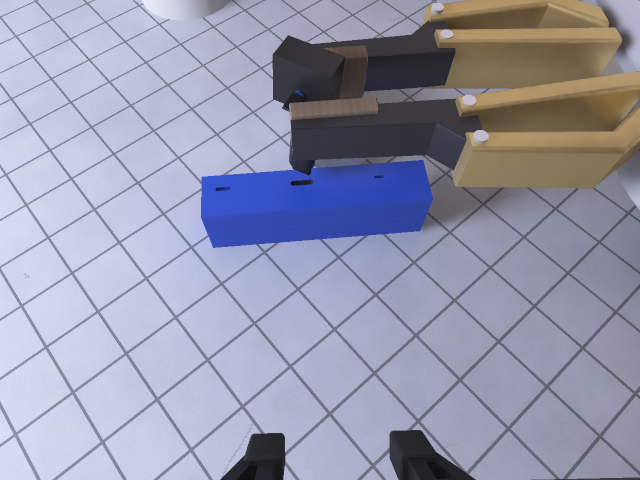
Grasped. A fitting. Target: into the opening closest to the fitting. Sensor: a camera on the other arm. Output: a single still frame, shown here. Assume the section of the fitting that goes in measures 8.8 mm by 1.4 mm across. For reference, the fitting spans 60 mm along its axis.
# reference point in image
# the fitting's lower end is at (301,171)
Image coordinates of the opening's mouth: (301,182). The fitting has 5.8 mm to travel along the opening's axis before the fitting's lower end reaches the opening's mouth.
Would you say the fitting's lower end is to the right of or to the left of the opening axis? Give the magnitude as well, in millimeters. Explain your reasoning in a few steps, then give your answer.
Bottom at (301,171), opening at (301,182)
Gap along the axis ≈ 5.8 mm
Pushed straight in, it lands at (301,179)
Its miss has a component of 0.2 px to the left
Scale that way ≈ 2.27 px/mm
Offset = 0.2 / 2.27 = 0.1 mm
Final answer: 0.1 mm left
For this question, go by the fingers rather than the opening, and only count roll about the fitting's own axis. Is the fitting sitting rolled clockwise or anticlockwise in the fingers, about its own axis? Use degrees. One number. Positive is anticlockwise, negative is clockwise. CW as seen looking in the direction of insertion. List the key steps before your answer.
Across its bottom, its midline runs from (292,167) to (309,174)
Square in the fingers, that would run from (291,171) to (310,170)
So it's rolled about 31° clockwise
Final answer: -31
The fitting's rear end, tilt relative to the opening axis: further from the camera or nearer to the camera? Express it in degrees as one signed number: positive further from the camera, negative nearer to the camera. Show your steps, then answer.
If it were straight, the fitting would be seen about 37° from end-on
It's seen about 38° from end-on
Its rear end leans 38 - 37 = 1° further from the camera, so its bottom points nearer to the camera
Final answer: 1
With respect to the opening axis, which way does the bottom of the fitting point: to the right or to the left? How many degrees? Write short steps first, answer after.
Bottom at (301,171)
50 mm back along its center line: (307,79)
If it were straight, that would be at (297,80)
The difference has a component of 9.9 px to the right
At about 2.95 px/mm, that's 9.9 / 2.95 = 3.4 mm
Its rear end leans asin(3.4 / 50) = 4° that way, so its bottom points to the left
Final answer: 4° left
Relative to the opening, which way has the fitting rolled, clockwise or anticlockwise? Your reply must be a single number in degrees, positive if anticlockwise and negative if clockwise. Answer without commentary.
-31
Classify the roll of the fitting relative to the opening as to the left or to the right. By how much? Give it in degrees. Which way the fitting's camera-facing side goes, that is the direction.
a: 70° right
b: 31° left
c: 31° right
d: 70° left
b
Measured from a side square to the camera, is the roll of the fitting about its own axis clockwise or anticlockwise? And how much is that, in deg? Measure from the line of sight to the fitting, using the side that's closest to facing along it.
23° clockwise
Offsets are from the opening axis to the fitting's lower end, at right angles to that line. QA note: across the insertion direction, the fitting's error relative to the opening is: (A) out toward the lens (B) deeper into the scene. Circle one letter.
B
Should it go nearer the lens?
Yes
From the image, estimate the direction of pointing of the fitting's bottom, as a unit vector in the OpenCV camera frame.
[-0.06, 0.48, 0.87]
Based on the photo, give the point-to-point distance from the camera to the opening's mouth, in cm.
21.0 cm
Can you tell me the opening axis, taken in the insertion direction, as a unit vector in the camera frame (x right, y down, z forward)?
[0.01, 0.47, 0.88]
